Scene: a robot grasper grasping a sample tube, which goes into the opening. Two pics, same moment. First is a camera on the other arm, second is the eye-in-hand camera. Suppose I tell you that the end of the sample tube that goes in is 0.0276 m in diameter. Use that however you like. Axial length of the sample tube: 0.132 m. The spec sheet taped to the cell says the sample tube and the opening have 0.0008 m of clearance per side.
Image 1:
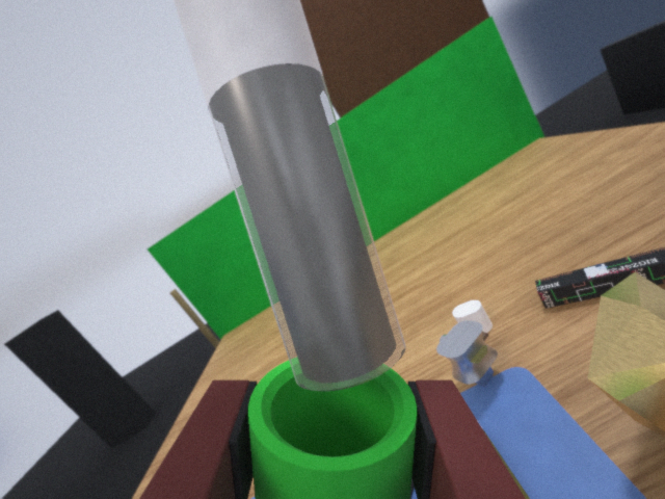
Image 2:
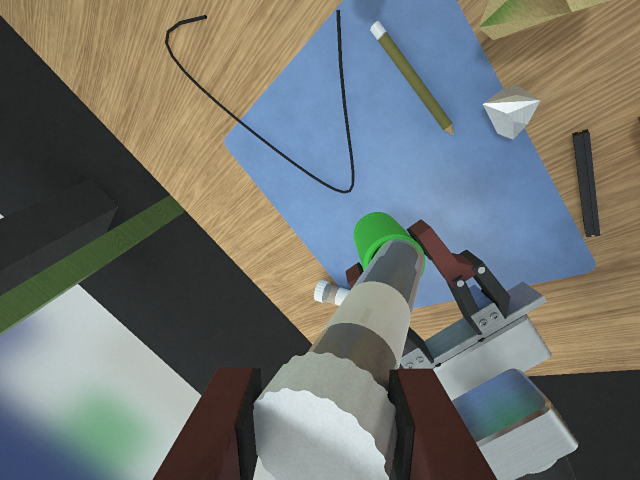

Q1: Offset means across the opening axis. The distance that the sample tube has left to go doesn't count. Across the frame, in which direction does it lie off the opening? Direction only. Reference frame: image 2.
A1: right

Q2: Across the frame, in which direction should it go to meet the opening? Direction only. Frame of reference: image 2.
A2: left

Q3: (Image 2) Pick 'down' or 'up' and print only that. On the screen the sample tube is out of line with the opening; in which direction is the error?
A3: up

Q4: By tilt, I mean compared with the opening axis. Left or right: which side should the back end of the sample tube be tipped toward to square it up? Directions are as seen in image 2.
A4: Right

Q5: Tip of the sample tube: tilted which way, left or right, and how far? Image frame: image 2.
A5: 21° to the right
